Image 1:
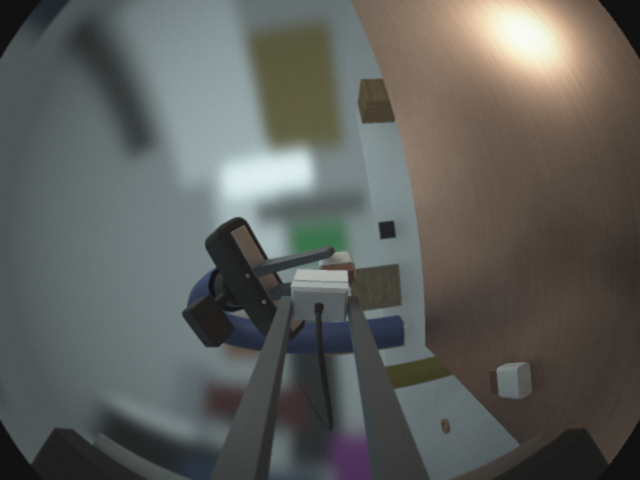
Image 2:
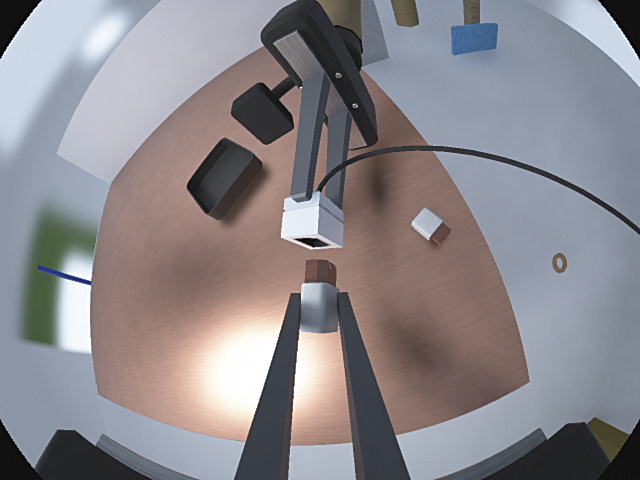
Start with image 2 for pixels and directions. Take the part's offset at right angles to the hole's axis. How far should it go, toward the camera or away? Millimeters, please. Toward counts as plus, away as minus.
+9.0 mm
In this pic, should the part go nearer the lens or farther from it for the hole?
Nearer
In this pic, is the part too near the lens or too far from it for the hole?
Too far
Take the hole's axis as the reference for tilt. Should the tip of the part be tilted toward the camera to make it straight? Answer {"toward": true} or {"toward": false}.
{"toward": true}
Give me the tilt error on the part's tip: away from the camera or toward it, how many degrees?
Away from the camera, 5.3°
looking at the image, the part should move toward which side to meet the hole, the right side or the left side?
the left side
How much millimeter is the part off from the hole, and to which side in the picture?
6.0 mm to the right
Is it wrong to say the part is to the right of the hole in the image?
No
